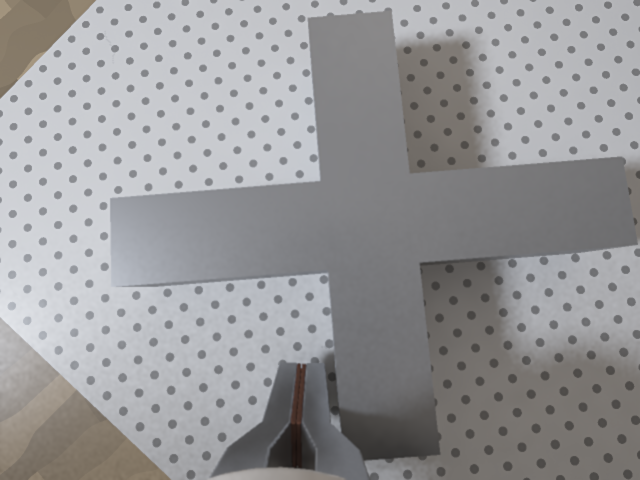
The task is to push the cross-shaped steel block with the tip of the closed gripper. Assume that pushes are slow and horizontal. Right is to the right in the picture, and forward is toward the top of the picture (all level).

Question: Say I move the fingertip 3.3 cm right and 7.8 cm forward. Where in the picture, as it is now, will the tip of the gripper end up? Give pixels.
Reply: (395, 161)

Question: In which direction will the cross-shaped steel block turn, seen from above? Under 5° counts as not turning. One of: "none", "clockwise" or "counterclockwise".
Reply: none

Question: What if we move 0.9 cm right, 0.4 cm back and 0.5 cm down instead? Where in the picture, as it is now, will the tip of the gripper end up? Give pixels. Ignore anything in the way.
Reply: (328, 392)
